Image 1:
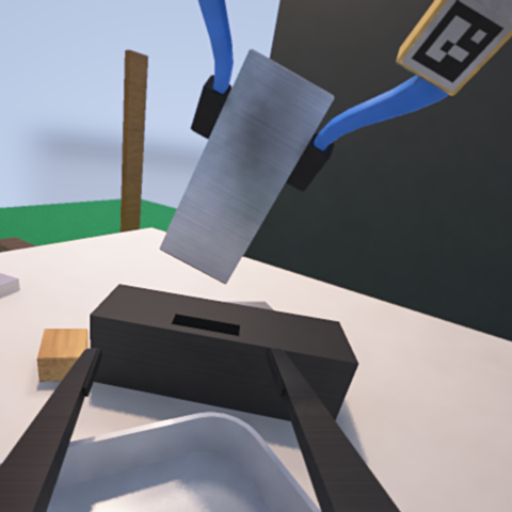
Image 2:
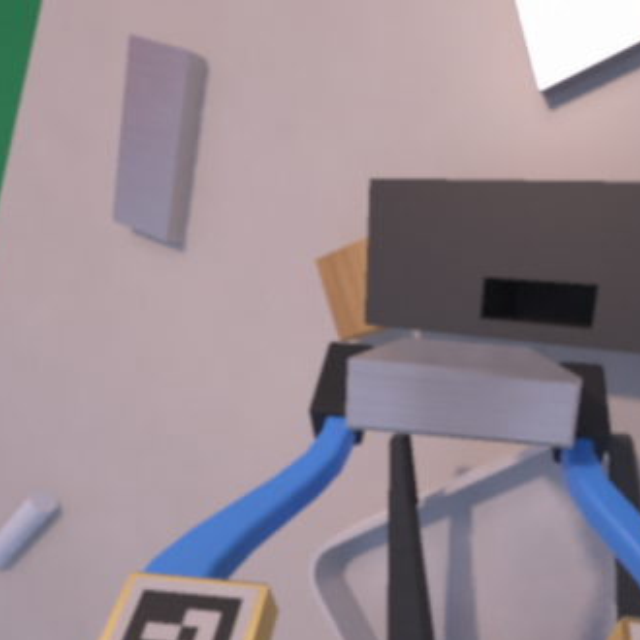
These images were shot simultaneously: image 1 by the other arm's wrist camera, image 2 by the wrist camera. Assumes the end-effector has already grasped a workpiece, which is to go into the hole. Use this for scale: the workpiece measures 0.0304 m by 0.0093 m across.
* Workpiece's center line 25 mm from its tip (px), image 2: (464, 371)
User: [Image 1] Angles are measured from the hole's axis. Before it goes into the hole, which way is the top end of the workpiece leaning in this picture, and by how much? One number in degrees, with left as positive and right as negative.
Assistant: -19.4°
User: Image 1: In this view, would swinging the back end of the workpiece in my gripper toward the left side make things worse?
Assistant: No
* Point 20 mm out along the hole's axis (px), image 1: (212, 286)
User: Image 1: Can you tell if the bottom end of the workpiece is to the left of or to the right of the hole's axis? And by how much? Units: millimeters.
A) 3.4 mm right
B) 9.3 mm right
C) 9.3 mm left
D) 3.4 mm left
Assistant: C
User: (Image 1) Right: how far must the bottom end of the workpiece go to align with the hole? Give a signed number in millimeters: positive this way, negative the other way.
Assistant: 9.3
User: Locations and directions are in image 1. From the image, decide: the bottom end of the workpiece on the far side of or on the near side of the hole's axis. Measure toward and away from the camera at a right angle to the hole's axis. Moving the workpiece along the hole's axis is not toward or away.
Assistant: Near side
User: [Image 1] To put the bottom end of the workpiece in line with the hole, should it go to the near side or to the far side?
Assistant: Far side
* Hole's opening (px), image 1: (206, 324)
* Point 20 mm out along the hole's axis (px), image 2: (518, 301)
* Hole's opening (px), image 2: (536, 302)
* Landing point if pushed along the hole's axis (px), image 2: (503, 352)
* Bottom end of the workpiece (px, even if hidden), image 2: (465, 361)
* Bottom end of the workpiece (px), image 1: (193, 264)
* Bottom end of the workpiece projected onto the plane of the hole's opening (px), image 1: (184, 335)
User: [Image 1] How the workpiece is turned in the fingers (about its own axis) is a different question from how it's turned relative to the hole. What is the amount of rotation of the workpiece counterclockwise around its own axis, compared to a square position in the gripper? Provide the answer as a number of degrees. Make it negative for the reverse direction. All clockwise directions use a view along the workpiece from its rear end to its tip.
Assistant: 0.0
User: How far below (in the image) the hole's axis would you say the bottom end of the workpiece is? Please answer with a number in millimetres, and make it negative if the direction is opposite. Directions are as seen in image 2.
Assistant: 14.2
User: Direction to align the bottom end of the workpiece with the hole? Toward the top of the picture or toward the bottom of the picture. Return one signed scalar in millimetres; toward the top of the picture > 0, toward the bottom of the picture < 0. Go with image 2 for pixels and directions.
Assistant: 14.2
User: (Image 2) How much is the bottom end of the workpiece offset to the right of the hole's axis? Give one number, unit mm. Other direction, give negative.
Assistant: -9.3
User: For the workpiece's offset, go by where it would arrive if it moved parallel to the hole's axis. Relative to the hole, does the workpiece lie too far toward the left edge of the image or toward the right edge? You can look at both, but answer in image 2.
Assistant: It lies too far toward the left edge.
